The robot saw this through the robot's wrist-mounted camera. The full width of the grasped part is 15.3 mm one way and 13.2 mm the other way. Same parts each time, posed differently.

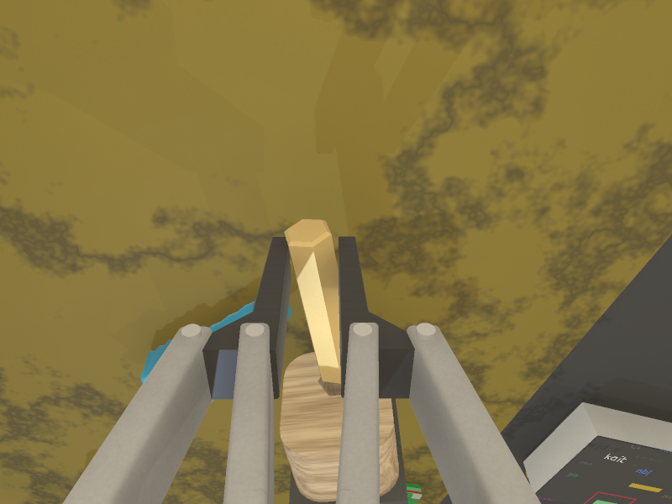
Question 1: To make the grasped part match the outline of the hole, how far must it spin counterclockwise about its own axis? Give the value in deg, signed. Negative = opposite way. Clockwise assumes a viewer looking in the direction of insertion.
17
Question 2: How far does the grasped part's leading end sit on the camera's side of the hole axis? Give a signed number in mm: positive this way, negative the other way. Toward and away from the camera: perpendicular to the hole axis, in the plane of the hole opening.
2
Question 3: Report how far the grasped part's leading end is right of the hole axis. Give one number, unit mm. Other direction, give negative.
-1
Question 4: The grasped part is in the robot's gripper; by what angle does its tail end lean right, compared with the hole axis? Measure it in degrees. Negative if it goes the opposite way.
-1
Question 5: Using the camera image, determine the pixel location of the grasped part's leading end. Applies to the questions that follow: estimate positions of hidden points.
(337,370)

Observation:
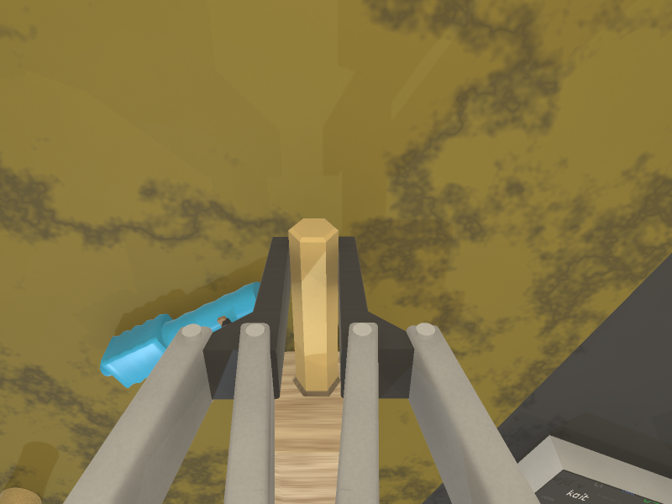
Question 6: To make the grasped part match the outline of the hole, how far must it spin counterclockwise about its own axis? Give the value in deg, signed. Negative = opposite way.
0
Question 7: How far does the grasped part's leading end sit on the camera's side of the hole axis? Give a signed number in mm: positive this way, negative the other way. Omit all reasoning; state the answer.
0
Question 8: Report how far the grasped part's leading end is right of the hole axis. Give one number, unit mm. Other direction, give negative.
0
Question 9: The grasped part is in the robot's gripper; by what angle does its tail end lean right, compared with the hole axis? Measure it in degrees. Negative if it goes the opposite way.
0
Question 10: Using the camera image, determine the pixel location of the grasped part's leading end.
(316,379)
